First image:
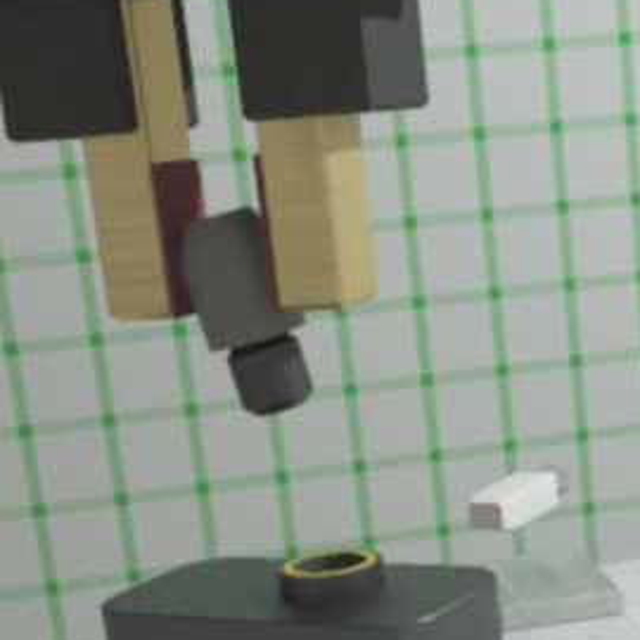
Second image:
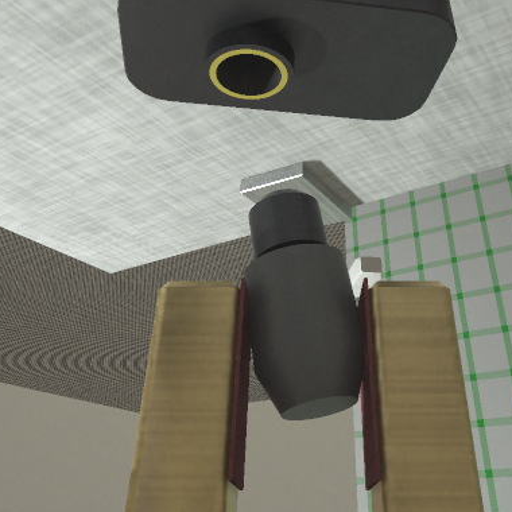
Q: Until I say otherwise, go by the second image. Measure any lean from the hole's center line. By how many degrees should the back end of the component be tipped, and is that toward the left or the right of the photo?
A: 10°, toward the left.
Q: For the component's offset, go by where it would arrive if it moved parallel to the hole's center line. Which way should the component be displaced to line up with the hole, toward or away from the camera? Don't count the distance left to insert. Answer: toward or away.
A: toward
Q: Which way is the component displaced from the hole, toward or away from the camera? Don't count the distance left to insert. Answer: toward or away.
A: away
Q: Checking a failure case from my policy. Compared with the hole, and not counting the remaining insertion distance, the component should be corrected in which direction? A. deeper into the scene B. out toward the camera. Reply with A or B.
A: B
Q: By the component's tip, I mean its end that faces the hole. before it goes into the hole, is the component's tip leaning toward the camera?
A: no
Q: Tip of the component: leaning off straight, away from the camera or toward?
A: Away
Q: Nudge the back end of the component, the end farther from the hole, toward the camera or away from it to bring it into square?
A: Away from it
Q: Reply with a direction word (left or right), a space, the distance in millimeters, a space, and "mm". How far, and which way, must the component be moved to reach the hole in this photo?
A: left 8.3 mm
